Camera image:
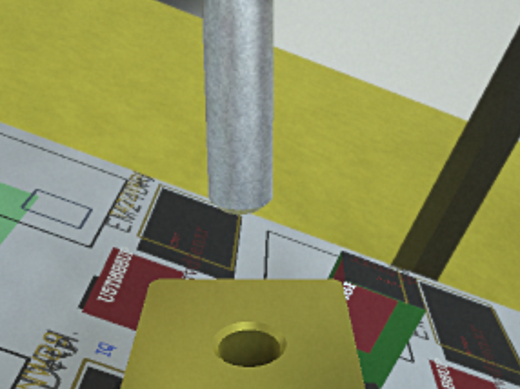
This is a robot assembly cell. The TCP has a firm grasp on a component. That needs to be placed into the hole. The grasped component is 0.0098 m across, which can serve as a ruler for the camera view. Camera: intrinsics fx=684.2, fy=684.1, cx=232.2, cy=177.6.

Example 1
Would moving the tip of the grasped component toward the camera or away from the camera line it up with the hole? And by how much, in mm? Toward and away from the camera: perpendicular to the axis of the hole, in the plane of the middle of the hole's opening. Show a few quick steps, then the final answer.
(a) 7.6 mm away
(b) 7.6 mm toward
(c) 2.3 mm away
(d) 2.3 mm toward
Leading end at (240, 205), hole at (248, 343)
Gap along the axis ≈ 23.9 mm
Pushed straight in, it lands at (243, 335)
Its miss has a component of 8.2 px away from the camera
Scale that way ≈ 3.64 px/mm
Offset = 8.2 / 3.64 = 2.3 mm
Final answer: d

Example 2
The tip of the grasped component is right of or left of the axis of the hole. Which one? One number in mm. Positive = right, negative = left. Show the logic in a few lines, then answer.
Leading end at (240, 205), hole at (248, 343)
Gap along the axis ≈ 23.9 mm
Pushed straight in, it lands at (243, 335)
Its miss has a component of 5.5 px left
Scale that way ≈ 6.05 px/mm
Offset = 5.5 / 6.05 = 0.9 mm
Final answer: -0.9
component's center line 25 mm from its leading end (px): (238, 42)
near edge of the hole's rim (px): (249, 362)
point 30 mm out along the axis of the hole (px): (246, 173)
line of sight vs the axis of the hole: 54°
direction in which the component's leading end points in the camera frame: [0.02, 0.92, 0.39]
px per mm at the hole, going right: 6.1
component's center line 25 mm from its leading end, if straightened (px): (237, 42)
